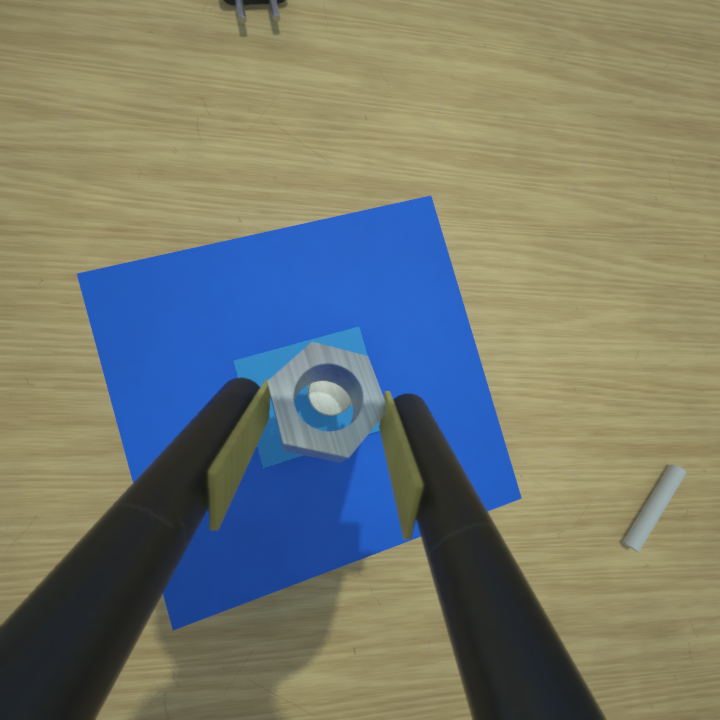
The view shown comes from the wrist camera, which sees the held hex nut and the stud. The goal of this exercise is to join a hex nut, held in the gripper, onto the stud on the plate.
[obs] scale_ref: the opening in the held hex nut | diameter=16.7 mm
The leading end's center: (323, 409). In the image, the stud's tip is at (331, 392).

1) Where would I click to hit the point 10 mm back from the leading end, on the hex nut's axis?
(327, 400)

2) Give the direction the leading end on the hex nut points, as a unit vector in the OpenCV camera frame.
[-0.21, 0.39, 0.89]

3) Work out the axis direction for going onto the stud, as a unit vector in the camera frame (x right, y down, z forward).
[-0.12, 0.06, 0.99]

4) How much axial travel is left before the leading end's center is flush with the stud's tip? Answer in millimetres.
Unclear from nearly end-on: about 10 to 21 mm. A side view would help.

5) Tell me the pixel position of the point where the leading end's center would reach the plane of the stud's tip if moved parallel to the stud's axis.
(323, 404)

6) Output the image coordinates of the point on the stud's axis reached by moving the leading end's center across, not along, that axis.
(332, 395)

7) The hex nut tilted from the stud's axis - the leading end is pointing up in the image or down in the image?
down

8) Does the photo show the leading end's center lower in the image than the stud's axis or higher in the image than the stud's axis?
lower

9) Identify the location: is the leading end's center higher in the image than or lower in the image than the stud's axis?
lower

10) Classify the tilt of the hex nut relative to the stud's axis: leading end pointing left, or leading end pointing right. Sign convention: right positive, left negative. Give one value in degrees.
-6

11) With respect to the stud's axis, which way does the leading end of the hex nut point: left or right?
left
